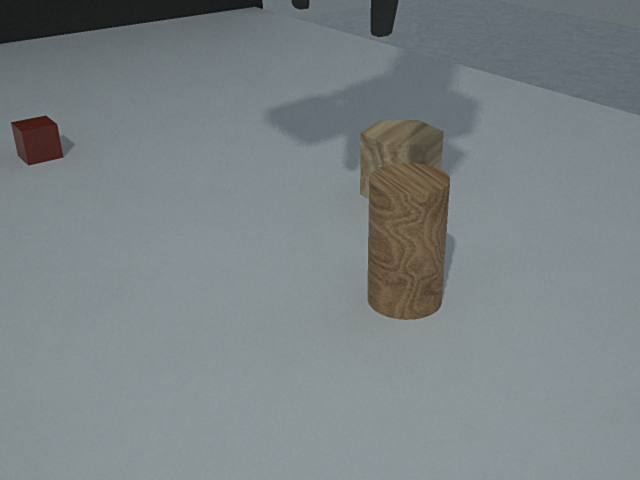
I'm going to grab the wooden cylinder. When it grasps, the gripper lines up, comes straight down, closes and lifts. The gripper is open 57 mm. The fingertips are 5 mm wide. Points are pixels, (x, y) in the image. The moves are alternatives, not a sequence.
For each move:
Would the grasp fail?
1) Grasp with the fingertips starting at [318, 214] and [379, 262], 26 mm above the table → Yes
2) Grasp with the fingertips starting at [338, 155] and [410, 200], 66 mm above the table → Yes
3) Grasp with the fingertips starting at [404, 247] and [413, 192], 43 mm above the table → No
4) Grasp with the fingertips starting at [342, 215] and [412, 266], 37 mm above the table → Yes
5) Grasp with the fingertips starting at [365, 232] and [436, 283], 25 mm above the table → No
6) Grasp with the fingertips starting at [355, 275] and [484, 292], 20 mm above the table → Yes
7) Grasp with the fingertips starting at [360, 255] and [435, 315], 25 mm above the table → Yes
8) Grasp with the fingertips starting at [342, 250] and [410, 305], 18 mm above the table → Yes
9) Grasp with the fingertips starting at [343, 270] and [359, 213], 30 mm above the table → Yes
